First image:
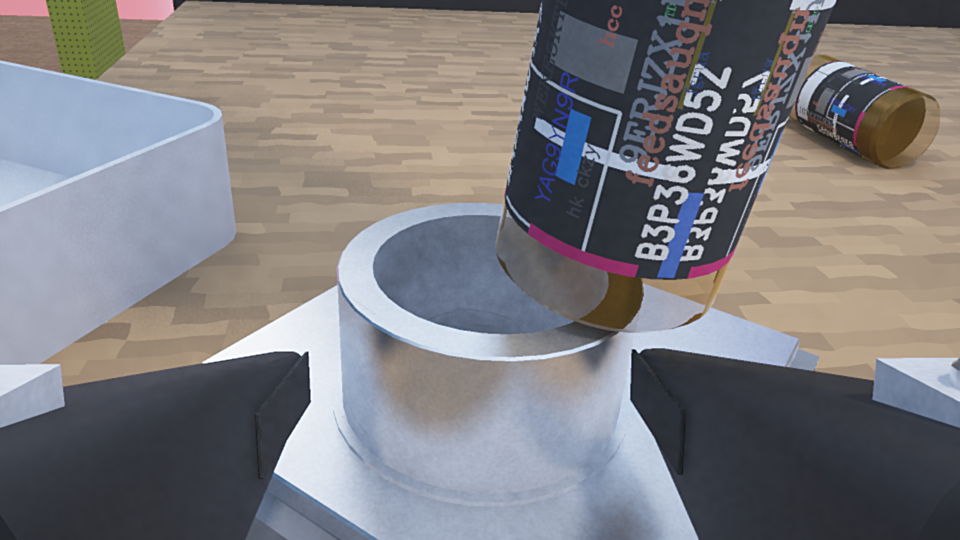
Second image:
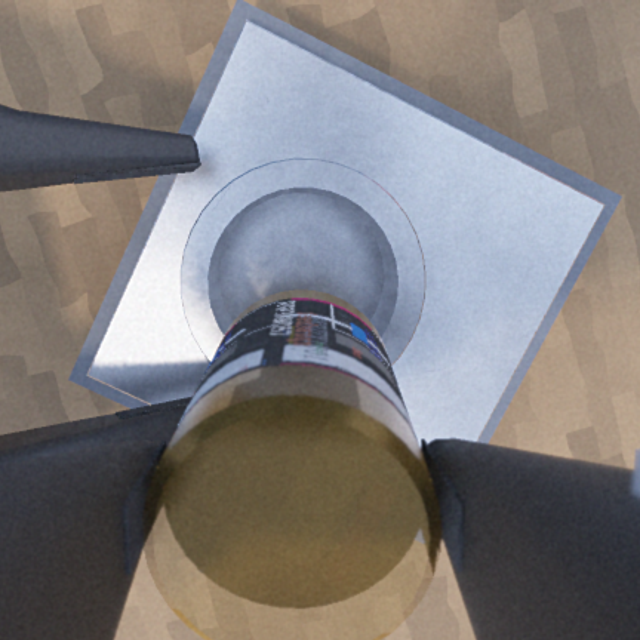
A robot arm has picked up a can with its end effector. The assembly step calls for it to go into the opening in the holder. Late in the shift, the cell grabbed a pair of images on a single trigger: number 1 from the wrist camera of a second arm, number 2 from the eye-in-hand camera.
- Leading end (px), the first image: (601, 271)
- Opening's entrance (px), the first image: (490, 266)
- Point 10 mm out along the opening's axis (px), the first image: (494, 219)
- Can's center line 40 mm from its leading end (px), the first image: (663, 61)
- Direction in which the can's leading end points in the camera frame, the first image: [-0.15, 0.83, 0.53]
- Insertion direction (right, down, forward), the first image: [-0.06, 0.86, 0.50]
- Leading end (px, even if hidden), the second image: (301, 373)
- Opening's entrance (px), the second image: (303, 284)
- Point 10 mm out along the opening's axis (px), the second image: (303, 288)
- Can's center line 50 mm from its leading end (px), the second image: (296, 454)
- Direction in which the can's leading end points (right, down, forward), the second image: [0.02, -0.26, 0.97]
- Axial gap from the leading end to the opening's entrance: 2.0 mm
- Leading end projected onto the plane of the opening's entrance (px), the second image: (301, 372)
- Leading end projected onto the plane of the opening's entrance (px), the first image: (600, 280)

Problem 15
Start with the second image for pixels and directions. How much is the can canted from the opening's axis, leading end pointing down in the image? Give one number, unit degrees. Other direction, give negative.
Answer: -6

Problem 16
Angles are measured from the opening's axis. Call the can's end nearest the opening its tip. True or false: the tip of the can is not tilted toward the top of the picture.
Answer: False

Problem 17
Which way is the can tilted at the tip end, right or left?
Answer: Right

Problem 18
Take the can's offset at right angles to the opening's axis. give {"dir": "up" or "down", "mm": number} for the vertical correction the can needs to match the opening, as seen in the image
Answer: {"dir": "up", "mm": 21.0}

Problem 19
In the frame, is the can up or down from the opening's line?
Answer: It's down from the line in the frame.
